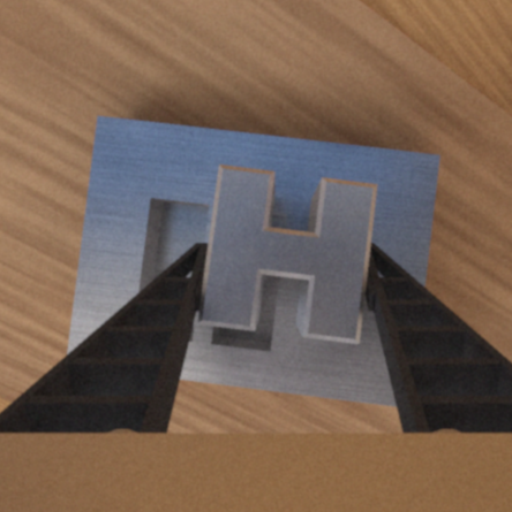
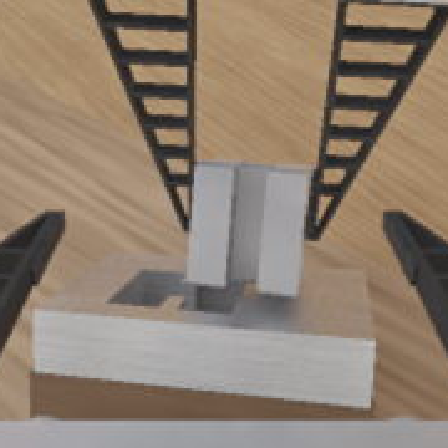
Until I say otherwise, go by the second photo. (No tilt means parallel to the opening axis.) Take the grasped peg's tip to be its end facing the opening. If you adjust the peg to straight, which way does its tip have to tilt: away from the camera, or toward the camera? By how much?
Away from the camera, 3 degrees

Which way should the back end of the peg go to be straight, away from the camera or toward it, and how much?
Toward the camera, 3 degrees.

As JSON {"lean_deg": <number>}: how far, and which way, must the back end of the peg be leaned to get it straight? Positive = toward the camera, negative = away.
{"lean_deg": 3}

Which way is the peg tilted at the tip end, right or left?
Left

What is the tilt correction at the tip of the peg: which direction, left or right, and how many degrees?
Right, 3°

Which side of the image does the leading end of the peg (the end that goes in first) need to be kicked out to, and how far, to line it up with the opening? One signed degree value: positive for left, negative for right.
-3°

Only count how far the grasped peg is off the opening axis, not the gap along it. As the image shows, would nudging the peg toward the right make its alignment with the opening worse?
Yes

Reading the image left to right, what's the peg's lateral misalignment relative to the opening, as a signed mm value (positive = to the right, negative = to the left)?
+22.0 mm

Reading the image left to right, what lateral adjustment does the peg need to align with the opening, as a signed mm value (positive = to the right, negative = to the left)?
-22.0 mm

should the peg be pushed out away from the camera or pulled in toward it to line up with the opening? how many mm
pulled in toward the camera, 3.3 mm

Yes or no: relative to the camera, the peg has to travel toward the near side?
Yes

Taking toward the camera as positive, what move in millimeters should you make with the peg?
3.3 mm
